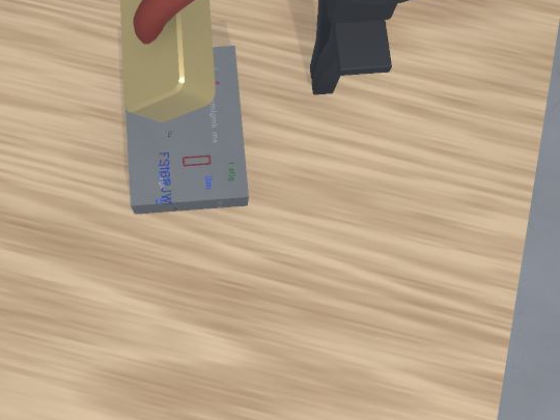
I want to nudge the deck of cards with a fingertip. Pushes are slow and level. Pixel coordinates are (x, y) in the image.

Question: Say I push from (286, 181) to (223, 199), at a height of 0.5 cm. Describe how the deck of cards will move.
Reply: It slides, and turns clockwise by about 15° (seen from above).
